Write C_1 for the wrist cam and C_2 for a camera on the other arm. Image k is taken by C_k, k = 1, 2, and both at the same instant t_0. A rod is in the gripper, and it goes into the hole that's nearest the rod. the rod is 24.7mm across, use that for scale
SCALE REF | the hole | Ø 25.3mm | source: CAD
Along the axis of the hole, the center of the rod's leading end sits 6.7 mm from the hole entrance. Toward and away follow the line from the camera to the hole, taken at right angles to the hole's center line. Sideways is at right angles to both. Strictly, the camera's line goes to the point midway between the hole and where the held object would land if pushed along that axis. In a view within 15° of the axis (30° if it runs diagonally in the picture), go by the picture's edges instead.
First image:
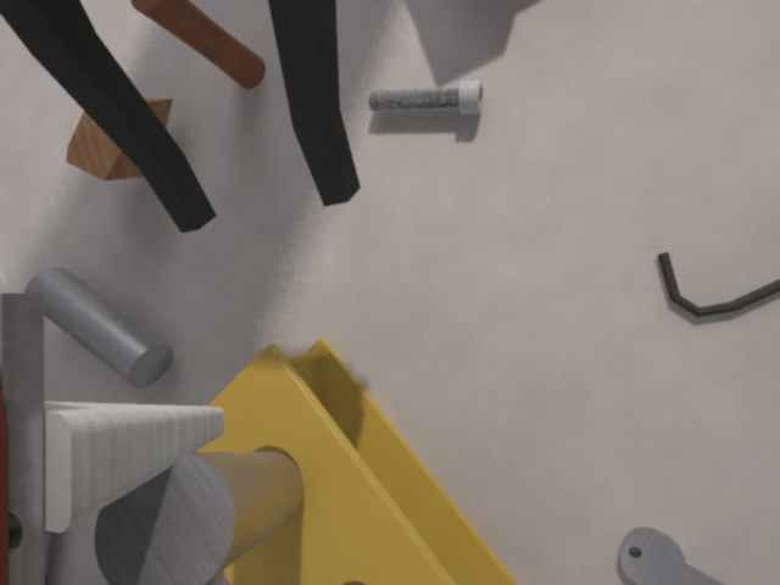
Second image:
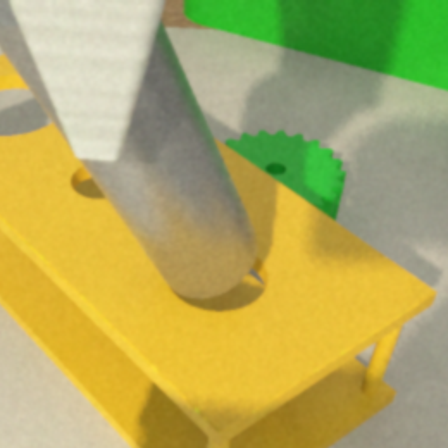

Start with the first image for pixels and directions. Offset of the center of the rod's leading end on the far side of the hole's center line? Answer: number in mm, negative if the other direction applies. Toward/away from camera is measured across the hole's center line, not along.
-2.1
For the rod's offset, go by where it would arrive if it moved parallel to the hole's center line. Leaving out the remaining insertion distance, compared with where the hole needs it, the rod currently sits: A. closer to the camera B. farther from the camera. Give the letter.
A
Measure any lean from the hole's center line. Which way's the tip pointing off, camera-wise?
Away from the camera.
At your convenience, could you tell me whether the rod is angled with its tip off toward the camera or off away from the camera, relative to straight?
Away
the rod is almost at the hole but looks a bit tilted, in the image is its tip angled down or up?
its tip is angled down.
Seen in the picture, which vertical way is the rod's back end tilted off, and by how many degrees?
Up, 3°
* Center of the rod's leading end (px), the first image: (266, 490)
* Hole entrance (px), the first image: (271, 481)
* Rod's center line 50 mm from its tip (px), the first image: (220, 506)
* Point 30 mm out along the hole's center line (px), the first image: (214, 515)
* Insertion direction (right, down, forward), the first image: [0.33, 0.04, 0.94]
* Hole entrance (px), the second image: (217, 275)
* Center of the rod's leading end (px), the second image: (208, 253)
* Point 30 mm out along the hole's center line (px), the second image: (225, 171)
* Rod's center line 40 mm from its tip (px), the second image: (146, 144)
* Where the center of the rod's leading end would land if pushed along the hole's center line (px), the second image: (206, 274)
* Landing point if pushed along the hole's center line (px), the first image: (277, 483)
